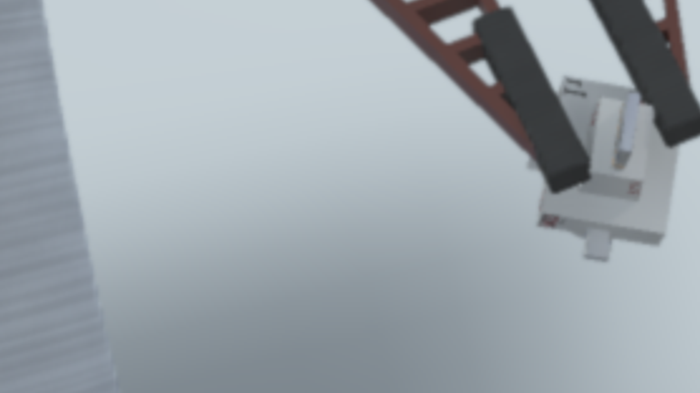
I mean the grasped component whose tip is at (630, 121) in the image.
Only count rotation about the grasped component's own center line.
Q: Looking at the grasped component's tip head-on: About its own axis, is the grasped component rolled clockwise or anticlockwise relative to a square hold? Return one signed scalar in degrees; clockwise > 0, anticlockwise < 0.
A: 32
